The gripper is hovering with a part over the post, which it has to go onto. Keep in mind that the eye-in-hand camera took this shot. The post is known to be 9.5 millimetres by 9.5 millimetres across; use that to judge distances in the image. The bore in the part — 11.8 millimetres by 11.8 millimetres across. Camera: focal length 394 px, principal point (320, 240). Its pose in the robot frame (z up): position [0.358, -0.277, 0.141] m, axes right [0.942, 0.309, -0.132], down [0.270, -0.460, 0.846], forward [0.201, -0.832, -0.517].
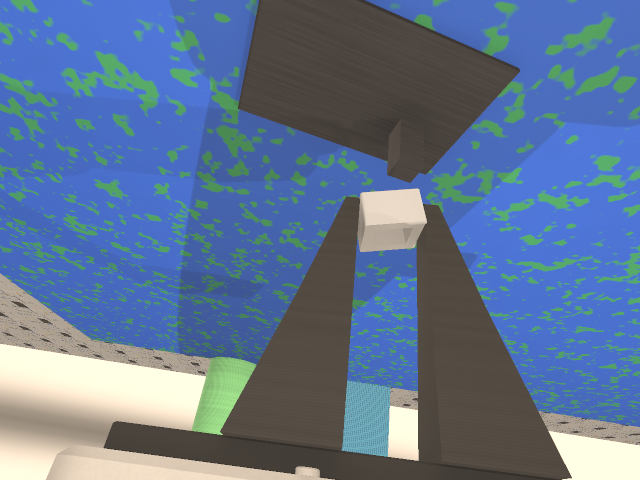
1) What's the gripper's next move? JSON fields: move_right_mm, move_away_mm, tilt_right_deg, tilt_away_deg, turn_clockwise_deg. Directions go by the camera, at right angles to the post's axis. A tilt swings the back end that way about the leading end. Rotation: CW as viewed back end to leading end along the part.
{"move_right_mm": 6.2, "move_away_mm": -1.4, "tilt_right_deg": -12, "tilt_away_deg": -6, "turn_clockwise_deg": 18}
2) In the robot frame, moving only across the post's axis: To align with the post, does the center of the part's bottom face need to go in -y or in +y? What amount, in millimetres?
+y, 4.0 mm
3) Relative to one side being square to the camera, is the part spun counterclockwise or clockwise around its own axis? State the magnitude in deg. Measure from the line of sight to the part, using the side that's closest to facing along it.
clockwise, 14.4°
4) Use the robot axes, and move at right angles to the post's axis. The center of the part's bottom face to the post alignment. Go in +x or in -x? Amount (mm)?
+x, 5.0 mm
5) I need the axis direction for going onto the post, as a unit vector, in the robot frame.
[0.00, 0.00, -1.00]
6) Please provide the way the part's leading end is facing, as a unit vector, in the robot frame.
[-0.23, 0.01, -0.97]
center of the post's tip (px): (405, 171)
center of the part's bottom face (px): (385, 205)
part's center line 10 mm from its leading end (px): (390, 231)
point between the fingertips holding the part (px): (389, 209)
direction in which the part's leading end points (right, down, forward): [-0.09, -0.89, 0.45]
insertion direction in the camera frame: [0.13, -0.85, 0.52]
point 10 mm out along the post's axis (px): (404, 193)
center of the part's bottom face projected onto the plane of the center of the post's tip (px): (387, 173)
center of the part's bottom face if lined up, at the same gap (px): (404, 203)
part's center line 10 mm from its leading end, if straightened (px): (384, 230)
